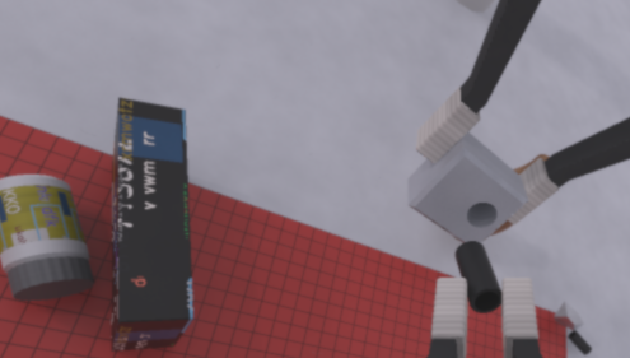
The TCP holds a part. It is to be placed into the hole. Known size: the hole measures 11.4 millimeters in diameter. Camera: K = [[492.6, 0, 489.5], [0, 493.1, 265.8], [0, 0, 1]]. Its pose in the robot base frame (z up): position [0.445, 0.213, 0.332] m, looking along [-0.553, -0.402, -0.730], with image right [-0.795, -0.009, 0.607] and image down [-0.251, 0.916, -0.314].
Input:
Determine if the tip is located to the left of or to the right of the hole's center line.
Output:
Left
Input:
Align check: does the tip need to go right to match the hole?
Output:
Yes
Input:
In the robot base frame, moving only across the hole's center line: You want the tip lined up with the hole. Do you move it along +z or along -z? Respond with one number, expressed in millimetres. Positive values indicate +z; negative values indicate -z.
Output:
6.0
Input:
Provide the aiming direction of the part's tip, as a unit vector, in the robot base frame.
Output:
[-0.07, -0.86, -0.50]
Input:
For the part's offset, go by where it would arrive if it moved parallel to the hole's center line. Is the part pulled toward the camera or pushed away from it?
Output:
pushed
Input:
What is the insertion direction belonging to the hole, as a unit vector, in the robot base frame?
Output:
[-0.16, -0.89, -0.43]
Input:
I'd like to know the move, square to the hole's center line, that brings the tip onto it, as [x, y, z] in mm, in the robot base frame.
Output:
[-3.2, -2.3, 6.0]
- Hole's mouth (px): [482, 215]
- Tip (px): [470, 253]
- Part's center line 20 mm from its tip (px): [483, 291]
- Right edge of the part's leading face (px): [485, 249]
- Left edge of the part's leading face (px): [455, 257]
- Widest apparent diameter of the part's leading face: 31 px
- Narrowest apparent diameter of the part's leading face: 24 px
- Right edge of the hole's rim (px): [497, 212]
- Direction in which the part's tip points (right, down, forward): [-0.24, -0.62, 0.75]
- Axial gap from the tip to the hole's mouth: 17.5 mm
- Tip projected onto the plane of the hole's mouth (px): [465, 224]
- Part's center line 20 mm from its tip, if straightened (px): [476, 292]
